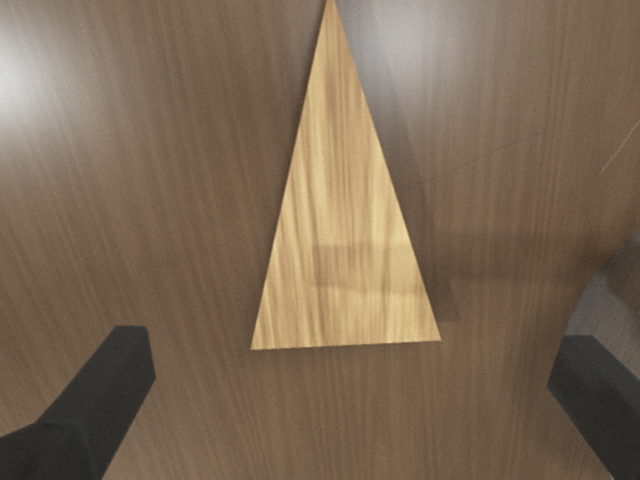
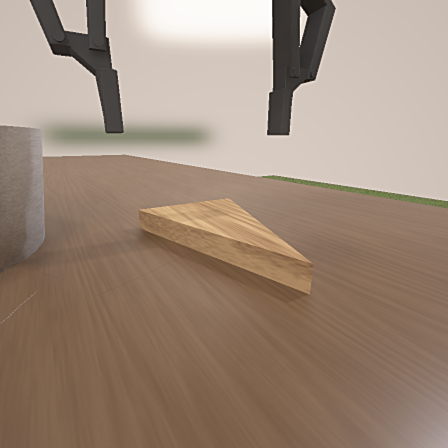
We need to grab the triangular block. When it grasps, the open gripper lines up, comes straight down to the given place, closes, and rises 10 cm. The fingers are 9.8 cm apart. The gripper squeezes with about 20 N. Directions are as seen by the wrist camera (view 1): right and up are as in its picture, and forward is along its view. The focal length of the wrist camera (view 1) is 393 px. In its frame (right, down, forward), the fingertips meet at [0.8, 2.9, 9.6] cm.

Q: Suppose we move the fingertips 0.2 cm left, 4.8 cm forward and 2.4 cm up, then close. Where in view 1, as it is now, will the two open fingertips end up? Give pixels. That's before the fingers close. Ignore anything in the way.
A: [202, 248] and [468, 254]

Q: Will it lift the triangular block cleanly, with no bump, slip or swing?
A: Yes.

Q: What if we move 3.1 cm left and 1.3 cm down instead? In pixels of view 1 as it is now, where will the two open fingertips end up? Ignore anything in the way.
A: [25, 406] and [427, 413]

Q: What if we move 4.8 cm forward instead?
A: [208, 315] and [475, 321]

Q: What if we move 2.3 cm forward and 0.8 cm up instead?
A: [185, 303] and [507, 310]
